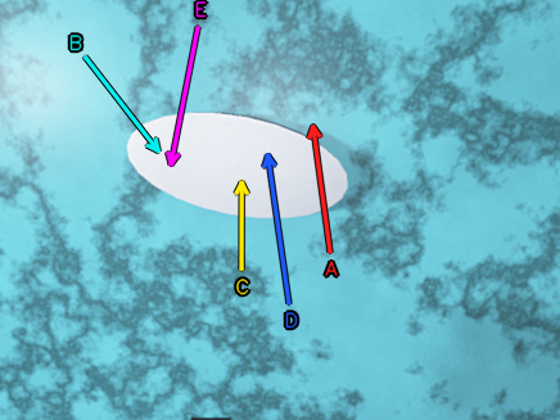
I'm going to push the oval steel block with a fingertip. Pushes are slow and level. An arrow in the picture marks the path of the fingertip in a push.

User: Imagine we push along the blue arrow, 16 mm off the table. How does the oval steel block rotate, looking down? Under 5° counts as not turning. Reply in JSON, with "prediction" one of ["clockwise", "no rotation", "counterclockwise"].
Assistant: {"prediction": "counterclockwise"}
